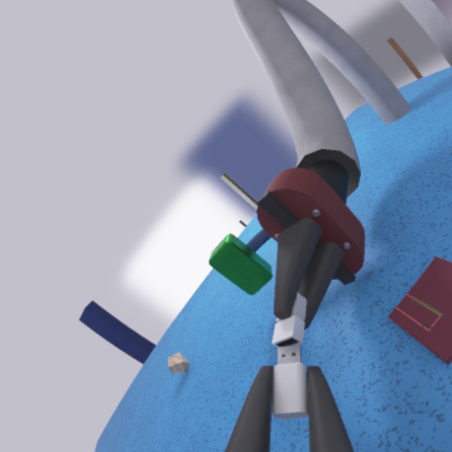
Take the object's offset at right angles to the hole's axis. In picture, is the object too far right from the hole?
Yes

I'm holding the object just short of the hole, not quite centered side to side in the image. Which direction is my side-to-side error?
Rightward.

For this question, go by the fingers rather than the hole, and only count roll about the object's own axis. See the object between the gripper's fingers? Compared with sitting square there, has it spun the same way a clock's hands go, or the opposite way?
It has spun the opposite way to a clock's hands, by 14°.

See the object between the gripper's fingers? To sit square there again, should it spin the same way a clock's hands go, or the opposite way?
It should spin the same way as a clock's hands, by 14°.

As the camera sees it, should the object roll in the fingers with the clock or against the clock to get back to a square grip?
with the clock

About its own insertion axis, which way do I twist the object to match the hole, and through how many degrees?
Counterclockwise, through 29 degrees.

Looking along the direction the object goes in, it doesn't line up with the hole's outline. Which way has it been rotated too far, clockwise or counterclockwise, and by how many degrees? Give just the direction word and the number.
clockwise 29

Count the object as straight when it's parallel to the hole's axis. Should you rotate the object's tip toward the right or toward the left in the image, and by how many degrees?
Toward the right, 7°

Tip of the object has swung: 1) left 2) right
1

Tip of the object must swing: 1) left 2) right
2
